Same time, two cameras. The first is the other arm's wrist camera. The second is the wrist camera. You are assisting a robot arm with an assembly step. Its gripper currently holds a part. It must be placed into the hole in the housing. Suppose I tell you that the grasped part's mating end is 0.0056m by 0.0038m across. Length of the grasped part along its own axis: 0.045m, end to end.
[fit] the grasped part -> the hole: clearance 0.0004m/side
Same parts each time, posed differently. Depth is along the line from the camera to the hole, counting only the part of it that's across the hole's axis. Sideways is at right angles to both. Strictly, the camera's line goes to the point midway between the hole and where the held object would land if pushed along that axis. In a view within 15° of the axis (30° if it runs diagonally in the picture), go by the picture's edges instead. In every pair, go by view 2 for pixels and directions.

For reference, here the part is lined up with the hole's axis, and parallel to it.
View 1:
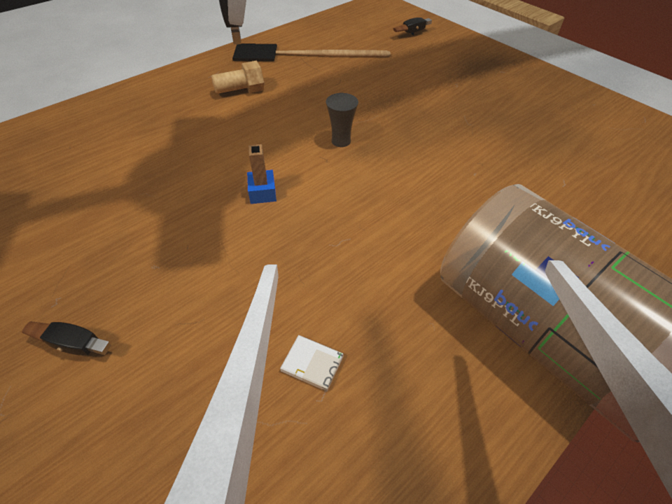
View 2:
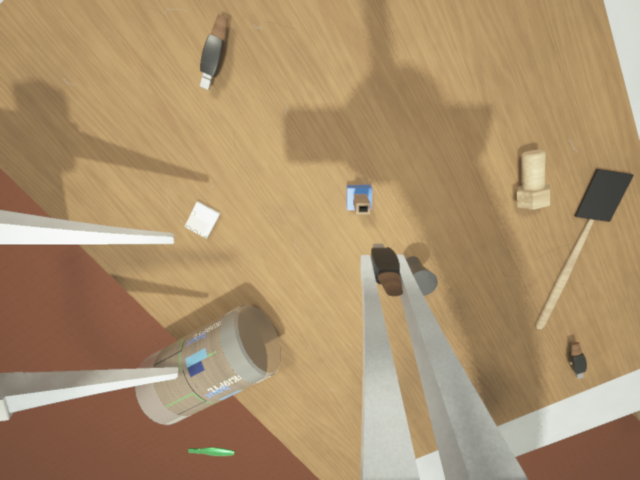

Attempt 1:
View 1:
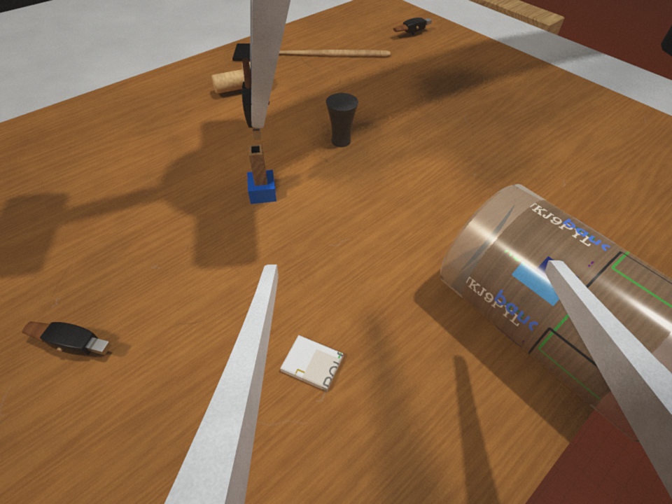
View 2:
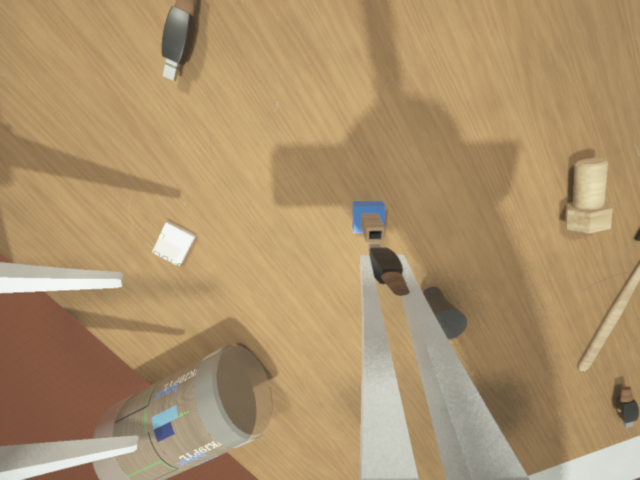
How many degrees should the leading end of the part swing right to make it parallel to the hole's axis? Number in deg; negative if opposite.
+6
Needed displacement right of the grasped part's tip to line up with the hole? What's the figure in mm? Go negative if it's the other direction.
+3.1
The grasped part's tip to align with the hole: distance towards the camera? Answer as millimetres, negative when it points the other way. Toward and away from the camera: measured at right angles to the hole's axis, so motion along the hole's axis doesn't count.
+1.6
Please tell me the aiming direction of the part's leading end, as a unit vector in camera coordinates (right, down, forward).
[-0.11, -0.38, 0.92]

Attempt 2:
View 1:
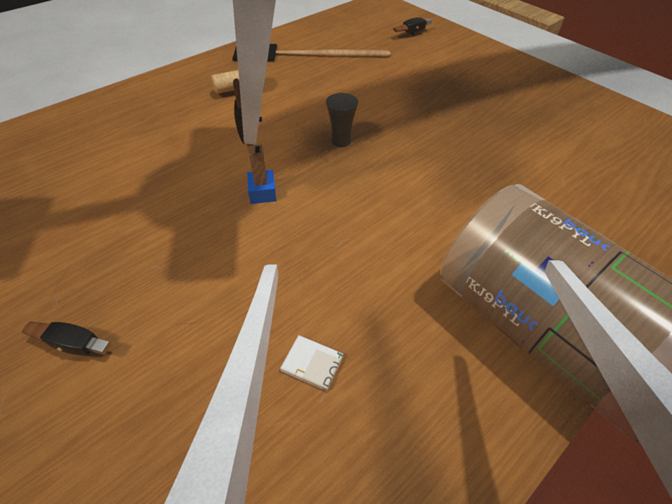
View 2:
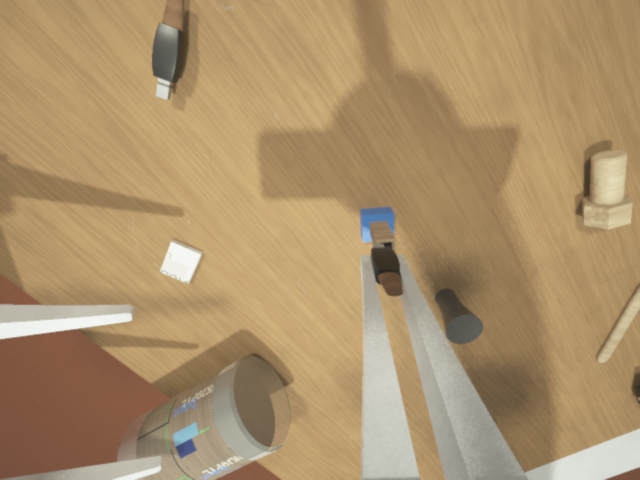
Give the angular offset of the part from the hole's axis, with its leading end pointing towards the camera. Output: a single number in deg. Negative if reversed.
-3
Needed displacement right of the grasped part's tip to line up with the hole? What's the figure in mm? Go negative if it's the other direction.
+4.0
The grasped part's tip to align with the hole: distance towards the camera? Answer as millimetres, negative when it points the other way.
-3.2
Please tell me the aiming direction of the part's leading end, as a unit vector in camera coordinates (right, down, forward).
[0.00, -0.39, 0.92]

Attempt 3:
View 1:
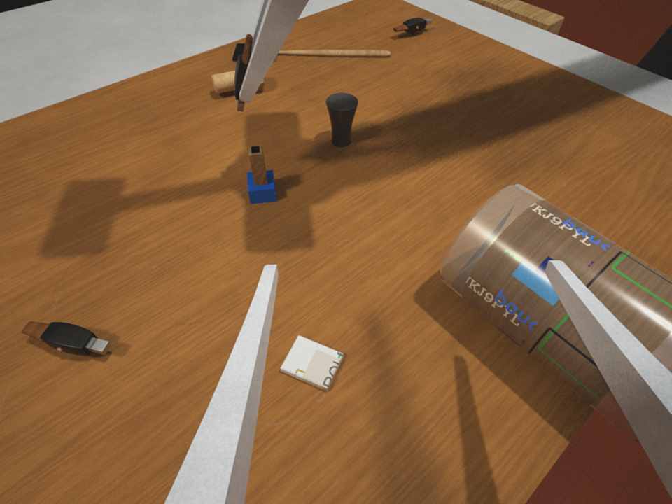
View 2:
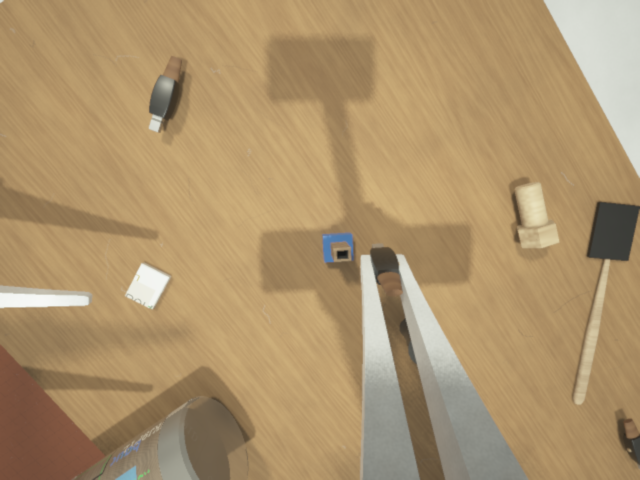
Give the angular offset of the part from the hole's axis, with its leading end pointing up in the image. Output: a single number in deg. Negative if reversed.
+16
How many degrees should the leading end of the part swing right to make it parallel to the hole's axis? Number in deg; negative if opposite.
-3
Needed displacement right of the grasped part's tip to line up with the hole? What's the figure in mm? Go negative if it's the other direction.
-16.1
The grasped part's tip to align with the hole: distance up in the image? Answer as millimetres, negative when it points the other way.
-7.2
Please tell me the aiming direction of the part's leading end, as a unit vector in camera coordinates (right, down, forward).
[0.00, -0.39, 0.92]
